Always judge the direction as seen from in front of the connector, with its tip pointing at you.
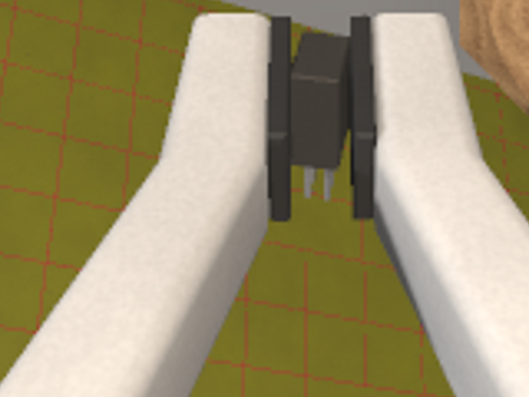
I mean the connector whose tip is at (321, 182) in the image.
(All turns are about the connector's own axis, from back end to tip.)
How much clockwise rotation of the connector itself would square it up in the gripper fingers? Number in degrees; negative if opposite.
10.4
